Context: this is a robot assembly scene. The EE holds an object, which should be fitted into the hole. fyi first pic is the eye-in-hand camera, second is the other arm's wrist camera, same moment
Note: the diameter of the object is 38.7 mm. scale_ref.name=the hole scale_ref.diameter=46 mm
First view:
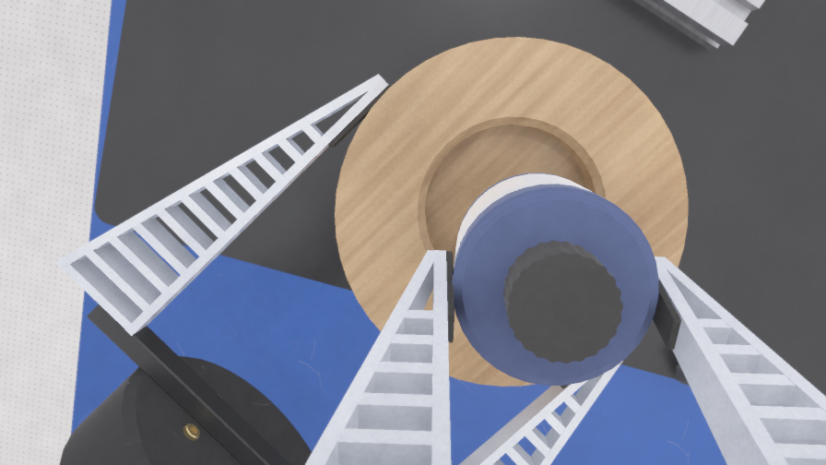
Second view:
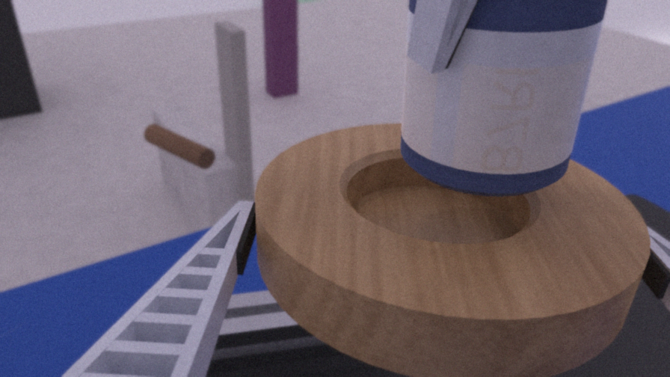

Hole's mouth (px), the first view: (511, 212)
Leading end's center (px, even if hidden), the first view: (533, 248)
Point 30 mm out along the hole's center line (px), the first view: (528, 230)
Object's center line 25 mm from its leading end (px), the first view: (544, 269)
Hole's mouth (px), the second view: (437, 188)
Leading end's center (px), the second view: (480, 159)
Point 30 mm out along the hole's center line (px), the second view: (454, 71)
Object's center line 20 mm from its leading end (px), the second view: (492, 79)
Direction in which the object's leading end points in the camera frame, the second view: [0.01, 0.86, 0.51]
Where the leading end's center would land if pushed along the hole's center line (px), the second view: (474, 194)
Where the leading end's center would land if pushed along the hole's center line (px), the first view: (527, 242)
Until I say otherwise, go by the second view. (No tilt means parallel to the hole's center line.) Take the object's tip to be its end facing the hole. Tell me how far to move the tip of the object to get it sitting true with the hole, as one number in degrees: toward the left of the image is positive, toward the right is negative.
2°
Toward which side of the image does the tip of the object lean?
Right
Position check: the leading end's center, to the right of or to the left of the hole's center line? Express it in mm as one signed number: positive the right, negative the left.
9.1
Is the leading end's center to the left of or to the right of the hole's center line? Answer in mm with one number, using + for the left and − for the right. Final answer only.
-9.1
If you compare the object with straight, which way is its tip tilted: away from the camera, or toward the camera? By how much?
Away from the camera, 3 degrees
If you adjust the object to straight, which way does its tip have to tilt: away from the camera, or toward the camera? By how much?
Toward the camera, 3 degrees
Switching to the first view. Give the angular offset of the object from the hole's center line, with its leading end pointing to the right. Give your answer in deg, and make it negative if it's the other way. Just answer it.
3
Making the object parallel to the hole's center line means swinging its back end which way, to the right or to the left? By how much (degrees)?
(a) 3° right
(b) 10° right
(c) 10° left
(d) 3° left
a
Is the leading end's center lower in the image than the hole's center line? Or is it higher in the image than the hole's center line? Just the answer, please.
Lower
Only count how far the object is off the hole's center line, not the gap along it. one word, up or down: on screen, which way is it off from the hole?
down
